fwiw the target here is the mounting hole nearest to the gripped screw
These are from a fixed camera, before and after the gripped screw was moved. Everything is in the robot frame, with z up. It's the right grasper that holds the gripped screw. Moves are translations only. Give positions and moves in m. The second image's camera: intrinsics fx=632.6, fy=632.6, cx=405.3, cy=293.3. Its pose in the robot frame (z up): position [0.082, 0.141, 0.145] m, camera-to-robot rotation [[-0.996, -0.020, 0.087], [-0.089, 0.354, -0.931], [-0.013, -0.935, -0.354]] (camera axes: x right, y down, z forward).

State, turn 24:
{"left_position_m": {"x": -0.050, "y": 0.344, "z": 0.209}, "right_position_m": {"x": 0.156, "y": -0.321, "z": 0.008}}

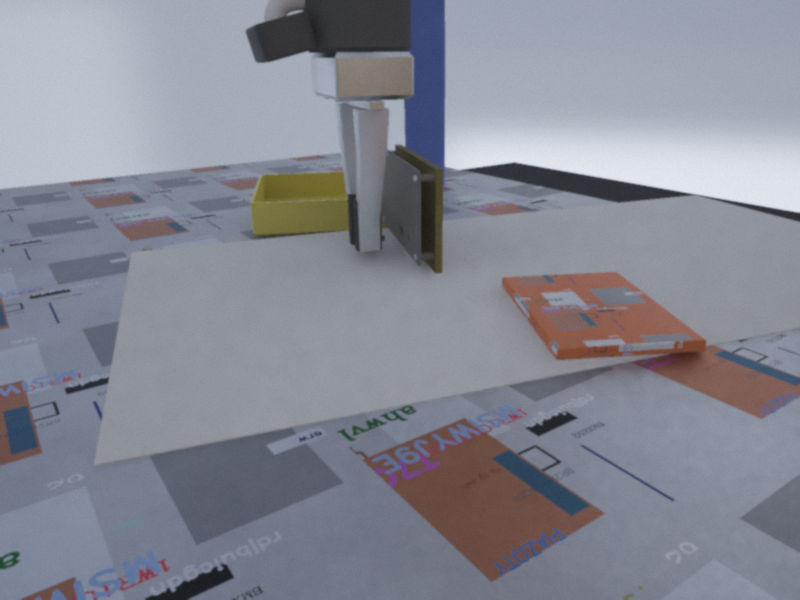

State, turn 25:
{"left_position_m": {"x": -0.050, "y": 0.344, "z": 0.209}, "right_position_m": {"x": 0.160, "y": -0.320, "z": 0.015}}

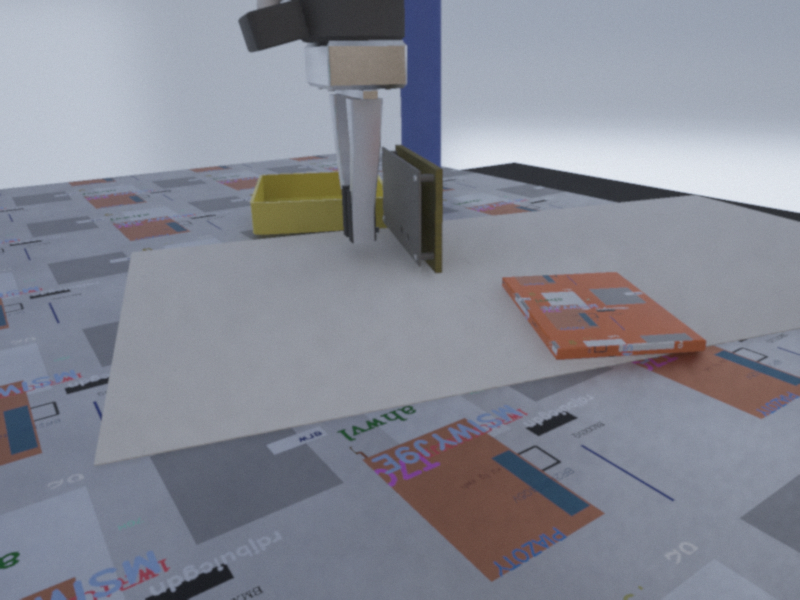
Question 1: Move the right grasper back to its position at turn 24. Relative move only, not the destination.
{"x": -0.004, "y": -0.001, "z": -0.007}
